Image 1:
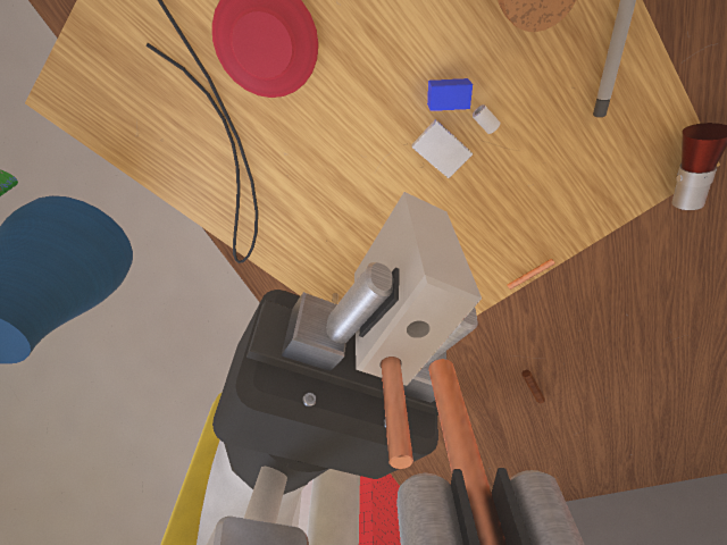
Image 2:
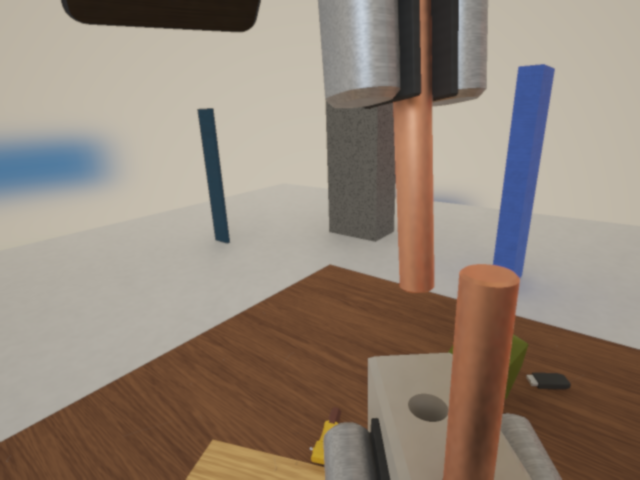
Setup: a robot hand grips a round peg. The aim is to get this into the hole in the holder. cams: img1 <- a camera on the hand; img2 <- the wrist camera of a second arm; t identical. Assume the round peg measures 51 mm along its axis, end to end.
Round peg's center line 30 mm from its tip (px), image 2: (413, 124)
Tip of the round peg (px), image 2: (416, 287)
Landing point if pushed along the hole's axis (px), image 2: (412, 381)
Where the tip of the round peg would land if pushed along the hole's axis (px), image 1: (428, 312)
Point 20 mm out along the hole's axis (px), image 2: (433, 312)
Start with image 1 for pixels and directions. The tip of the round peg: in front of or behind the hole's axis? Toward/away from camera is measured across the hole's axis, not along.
In front
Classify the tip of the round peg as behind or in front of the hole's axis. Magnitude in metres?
In front, 0.0061 m
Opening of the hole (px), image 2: (428, 407)
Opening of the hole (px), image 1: (418, 329)
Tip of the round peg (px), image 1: (440, 367)
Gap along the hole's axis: 0.0214 m
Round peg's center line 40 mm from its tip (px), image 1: (482, 526)
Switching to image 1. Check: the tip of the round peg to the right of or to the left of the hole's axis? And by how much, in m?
Right, 0.0041 m
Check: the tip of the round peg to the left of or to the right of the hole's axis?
Right
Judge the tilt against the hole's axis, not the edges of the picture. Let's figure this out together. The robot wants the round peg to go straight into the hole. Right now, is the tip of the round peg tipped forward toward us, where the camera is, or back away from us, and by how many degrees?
Back away from us, 5 degrees.
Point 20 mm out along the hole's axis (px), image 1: (428, 380)
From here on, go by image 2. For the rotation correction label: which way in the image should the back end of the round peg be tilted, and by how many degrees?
Right, 4°
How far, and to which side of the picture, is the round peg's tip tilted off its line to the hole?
4° to the right
